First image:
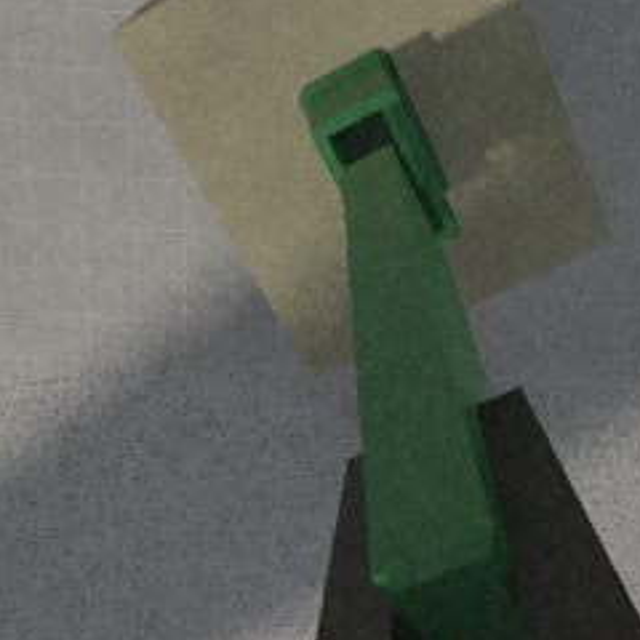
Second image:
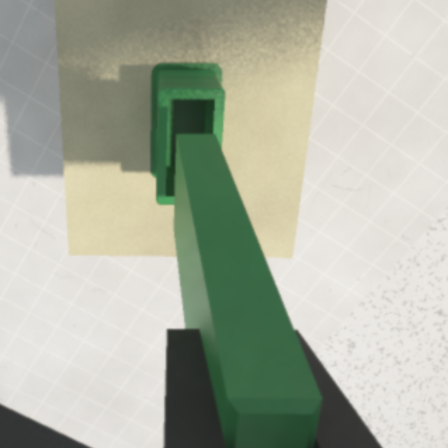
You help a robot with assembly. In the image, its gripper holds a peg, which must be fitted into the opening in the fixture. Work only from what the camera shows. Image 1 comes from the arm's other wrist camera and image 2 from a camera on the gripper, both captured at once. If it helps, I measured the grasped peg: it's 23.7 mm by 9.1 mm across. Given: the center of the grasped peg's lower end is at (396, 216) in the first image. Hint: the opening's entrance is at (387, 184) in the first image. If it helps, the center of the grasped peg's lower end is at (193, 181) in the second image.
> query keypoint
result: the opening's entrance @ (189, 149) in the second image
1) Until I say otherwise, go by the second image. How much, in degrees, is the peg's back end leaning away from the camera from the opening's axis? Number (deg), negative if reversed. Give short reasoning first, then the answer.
If it were straight, the peg would be seen about 19° from end-on
It's seen about 19° from end-on
Its back end leans 19 - 19 = 0°
Final answer: 0

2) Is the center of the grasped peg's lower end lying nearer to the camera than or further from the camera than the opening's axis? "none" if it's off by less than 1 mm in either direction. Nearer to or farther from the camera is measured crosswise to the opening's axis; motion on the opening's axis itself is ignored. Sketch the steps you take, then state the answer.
The second image: tip at (193, 181), opening at (189, 149)
The first image: tip at (396, 216), opening at (387, 184)
Let g be the gap along the axis, d the offset away from the second image's camera, and s the offset to the right in the second image
s ≈ -0.3 mm
In the second image it looks 7.7 mm out along the axis: 0.27 g + 0.96 d = 7.7
In the first image it looks 5.6 mm out along the axis: 0.31 g - 0.89 d + 0.34 s = 5.6
Solving: g = 22.9 mm, d = 1.6 mm
Final answer: further

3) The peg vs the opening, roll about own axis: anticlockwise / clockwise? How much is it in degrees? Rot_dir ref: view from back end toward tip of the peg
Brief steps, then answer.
Across its tip, its midline runs from (178, 181) to (207, 181)
Matched to the opening, that would run from (178, 181) to (207, 181)
So it's rolled about 0°
Final answer: 0°

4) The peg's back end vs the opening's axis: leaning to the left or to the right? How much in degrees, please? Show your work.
Tip at (193, 181)
50 mm back along its center line: (214, 275)
If it were straight, that would be at (208, 274)
The difference has a component of 5.9 px to the right
At about 5.83 px/mm, that's 5.9 / 5.83 = 1.0 mm
Its back end leans asin(1.0 / 50) = 1° that way, so its tip points to the left
Final answer: 1° right
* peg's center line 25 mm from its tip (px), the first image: (409, 274)
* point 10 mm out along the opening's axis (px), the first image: (392, 200)
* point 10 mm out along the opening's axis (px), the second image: (191, 160)
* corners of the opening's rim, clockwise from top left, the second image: (168, 98), (215, 99), (209, 196), (165, 196)
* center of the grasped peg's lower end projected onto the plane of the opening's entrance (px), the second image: (189, 155)
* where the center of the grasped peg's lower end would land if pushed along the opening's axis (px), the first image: (384, 177)

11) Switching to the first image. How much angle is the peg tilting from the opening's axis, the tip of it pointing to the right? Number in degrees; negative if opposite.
1

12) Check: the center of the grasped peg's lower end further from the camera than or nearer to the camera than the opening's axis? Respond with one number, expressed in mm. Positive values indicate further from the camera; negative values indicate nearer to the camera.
-1.5
